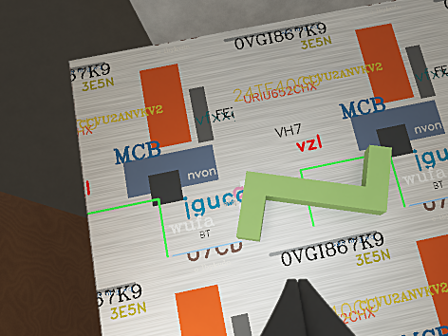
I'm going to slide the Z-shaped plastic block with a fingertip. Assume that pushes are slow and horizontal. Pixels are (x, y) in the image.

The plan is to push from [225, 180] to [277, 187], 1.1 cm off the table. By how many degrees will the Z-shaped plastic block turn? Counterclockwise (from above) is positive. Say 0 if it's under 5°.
0
